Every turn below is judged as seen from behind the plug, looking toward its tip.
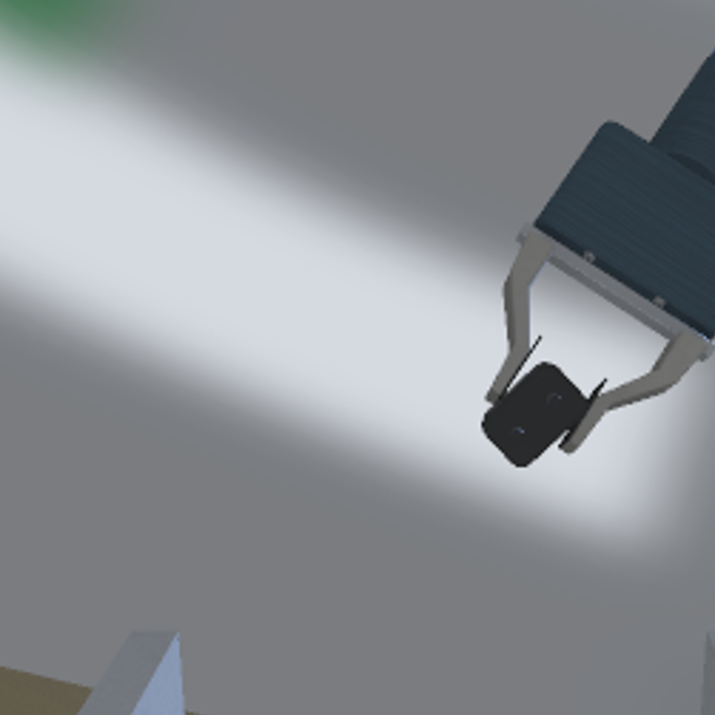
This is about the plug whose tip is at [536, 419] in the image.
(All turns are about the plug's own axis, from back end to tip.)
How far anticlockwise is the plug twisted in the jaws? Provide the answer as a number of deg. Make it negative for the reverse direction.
13.8
